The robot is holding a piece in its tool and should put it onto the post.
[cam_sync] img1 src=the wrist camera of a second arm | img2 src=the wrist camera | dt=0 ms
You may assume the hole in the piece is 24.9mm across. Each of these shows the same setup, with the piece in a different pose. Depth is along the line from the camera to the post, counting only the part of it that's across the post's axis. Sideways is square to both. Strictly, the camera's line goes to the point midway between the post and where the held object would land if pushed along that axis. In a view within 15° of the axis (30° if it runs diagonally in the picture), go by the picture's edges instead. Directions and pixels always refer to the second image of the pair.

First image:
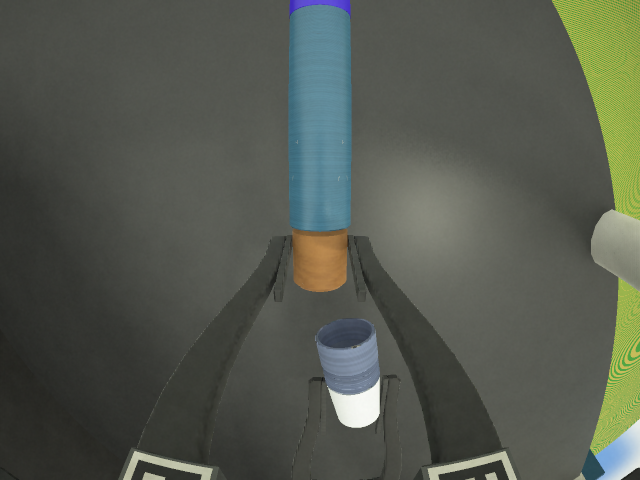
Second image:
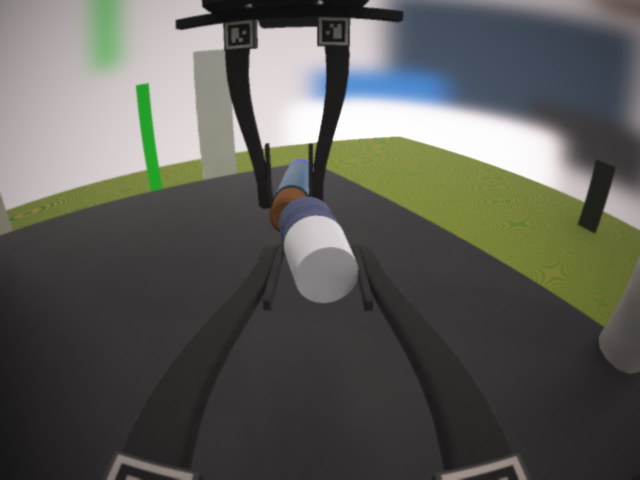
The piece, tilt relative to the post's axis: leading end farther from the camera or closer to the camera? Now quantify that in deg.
3° farther
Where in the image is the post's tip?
(288, 217)
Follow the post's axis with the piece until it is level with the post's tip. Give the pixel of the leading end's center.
(307, 208)

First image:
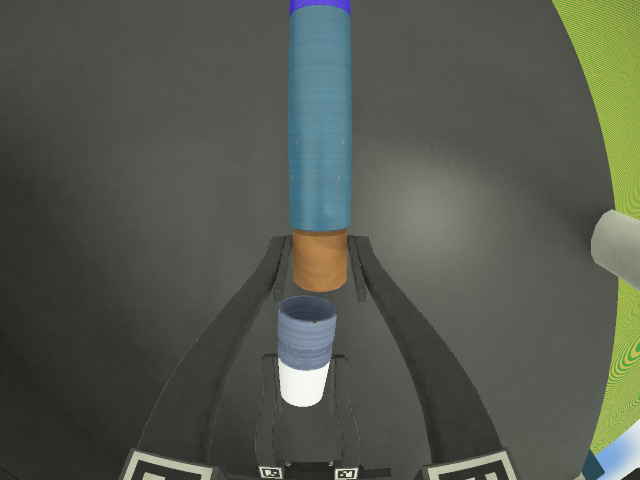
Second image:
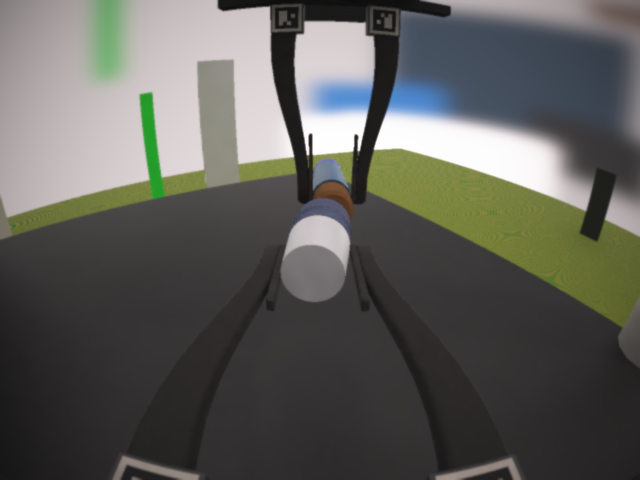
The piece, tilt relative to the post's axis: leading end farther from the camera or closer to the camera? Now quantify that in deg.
1° farther
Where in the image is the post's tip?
(333, 211)
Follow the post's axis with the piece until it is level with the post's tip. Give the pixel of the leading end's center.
(322, 216)

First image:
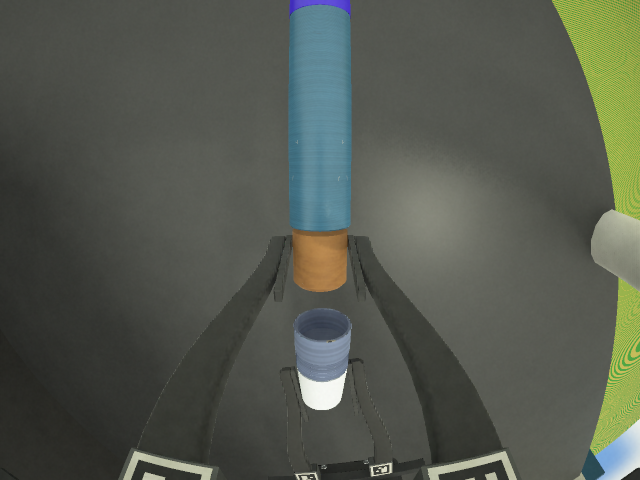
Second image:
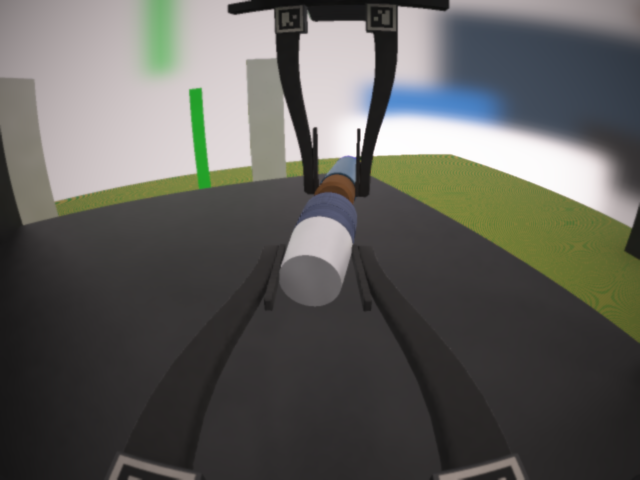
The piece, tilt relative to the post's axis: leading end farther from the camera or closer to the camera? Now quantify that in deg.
7° closer
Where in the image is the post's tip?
(332, 201)
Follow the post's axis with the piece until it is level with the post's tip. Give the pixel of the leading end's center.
(334, 205)

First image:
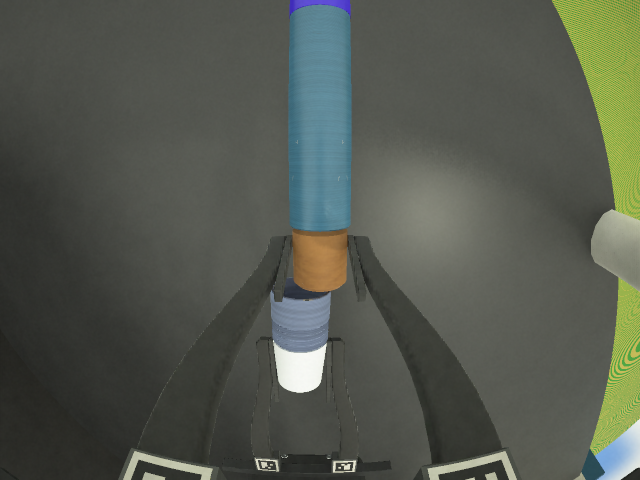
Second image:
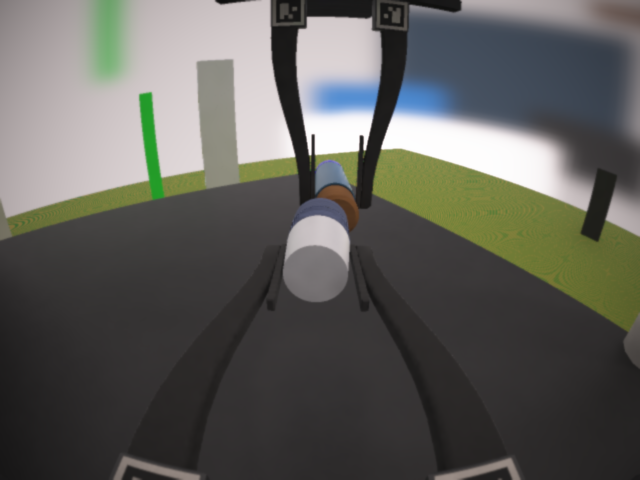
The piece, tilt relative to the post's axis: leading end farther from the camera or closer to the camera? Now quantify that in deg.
0°
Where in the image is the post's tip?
(337, 216)
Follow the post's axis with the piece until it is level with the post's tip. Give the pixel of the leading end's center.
(320, 221)

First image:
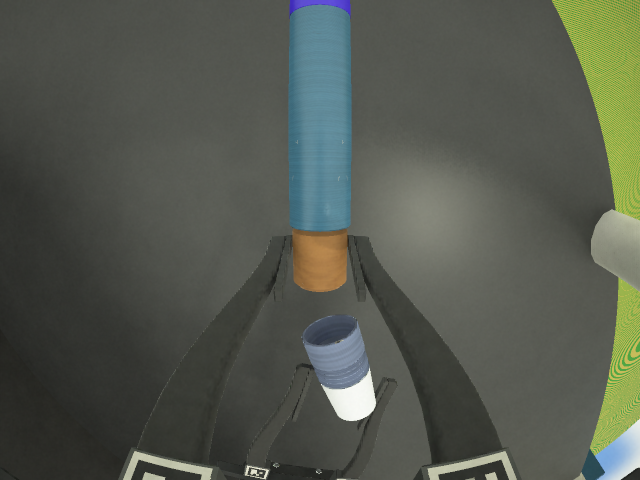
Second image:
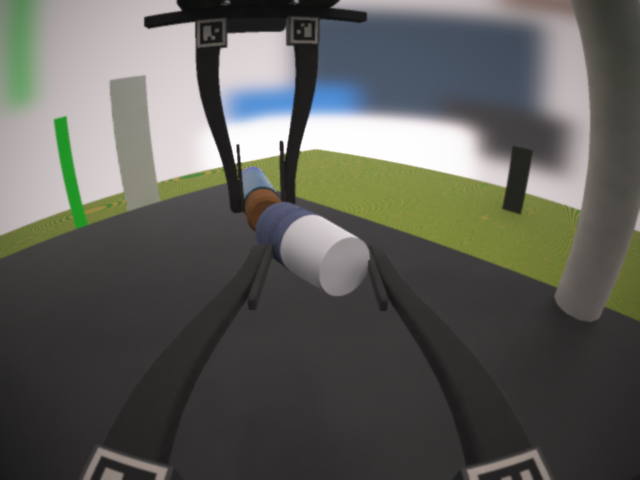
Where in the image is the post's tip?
(266, 216)
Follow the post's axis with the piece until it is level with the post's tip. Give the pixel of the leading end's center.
(274, 215)
